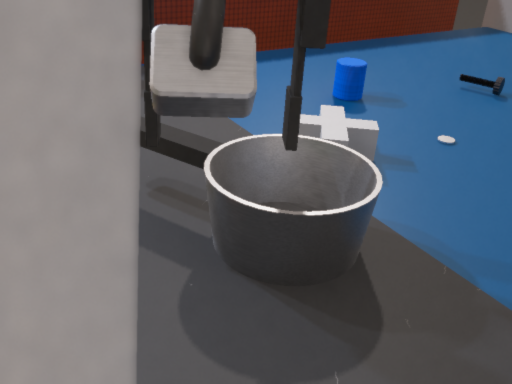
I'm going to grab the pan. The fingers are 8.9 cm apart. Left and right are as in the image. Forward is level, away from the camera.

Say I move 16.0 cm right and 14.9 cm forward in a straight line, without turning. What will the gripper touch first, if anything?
Nothing
